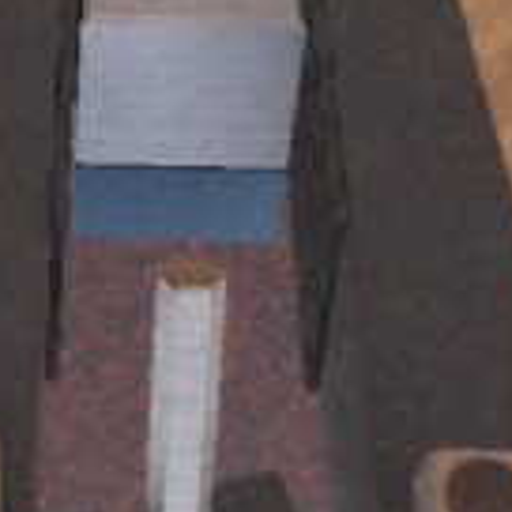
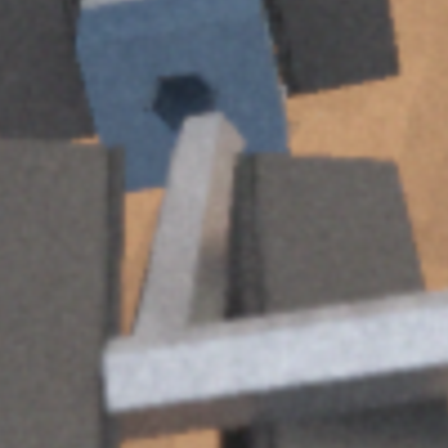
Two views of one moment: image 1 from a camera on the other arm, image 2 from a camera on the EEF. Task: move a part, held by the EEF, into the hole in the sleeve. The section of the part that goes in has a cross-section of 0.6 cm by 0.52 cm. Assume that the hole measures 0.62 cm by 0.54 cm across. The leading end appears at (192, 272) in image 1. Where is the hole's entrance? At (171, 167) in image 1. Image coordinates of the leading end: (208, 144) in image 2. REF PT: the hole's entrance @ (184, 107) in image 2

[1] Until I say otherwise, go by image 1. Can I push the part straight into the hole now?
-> Not yet. Swing the part's tail end 2° to the left and 15° away from the viewer, pivoting on its leading end. Shift the part 2.7 mm to the left and 1.5 mm away from the viewer. Then push it straight in.
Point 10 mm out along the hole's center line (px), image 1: (164, 245)
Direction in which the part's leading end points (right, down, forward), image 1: [0.03, -0.92, -0.38]
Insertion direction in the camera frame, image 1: [0.04, -0.79, -0.61]
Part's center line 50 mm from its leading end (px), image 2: (175, 330)
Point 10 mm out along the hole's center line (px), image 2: (183, 160)
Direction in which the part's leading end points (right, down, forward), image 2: [0.11, -0.20, 0.97]
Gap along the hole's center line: 11.3 mm
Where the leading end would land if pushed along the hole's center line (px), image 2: (208, 84)
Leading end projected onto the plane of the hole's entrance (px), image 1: (202, 184)
